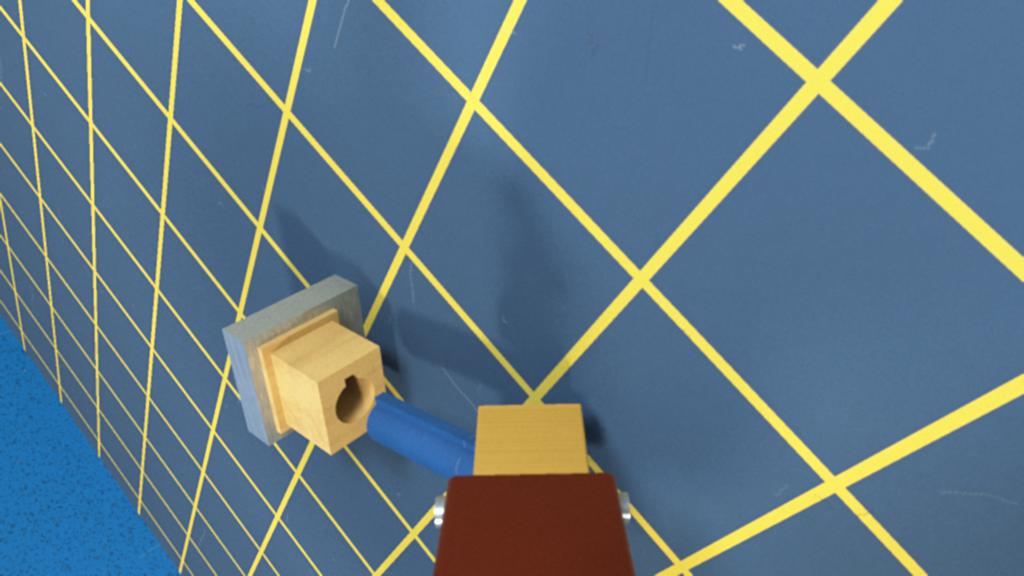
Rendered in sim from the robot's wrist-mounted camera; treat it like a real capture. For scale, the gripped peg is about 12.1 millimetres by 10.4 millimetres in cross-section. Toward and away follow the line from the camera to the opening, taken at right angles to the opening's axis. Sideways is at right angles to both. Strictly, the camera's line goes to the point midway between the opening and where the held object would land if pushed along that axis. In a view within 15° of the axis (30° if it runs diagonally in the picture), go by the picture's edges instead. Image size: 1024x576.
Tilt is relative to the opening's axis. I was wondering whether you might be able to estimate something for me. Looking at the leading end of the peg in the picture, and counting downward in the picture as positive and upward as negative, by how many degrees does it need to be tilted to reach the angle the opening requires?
-3.5°
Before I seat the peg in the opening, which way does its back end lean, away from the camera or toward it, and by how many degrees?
Toward the camera, by 5.0 degrees.
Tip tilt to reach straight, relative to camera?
5.0° toward the camera.
